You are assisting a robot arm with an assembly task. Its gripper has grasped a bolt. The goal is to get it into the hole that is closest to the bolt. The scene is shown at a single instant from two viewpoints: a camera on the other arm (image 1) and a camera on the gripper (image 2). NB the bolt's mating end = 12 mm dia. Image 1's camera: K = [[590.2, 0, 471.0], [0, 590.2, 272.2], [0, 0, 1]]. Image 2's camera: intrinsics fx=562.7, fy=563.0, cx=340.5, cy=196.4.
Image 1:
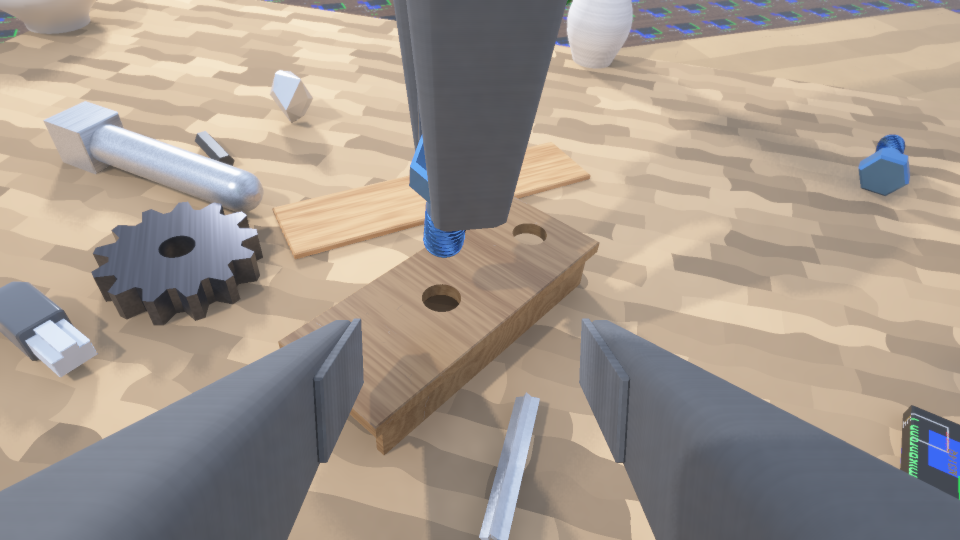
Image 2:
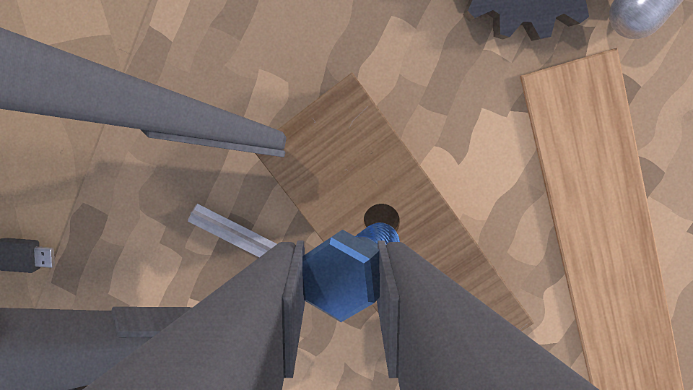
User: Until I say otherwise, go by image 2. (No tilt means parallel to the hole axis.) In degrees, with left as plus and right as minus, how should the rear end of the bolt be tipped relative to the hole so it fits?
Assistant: -18°
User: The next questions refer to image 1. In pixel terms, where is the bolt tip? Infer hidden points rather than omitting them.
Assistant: (443, 241)
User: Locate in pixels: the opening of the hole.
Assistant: (441, 297)
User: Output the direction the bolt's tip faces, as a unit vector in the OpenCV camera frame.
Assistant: [-0.11, 0.50, 0.86]
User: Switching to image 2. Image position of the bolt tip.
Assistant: (381, 240)
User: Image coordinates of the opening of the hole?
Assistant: (381, 221)
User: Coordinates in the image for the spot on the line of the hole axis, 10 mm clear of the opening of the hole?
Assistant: (381, 229)
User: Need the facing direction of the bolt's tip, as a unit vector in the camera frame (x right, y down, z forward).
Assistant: [0.37, -0.19, 0.91]
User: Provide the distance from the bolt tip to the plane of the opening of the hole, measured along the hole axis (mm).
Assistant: 23.1
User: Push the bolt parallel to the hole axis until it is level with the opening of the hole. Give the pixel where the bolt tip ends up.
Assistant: (381, 221)
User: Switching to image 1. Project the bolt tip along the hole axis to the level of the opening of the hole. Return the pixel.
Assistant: (441, 297)
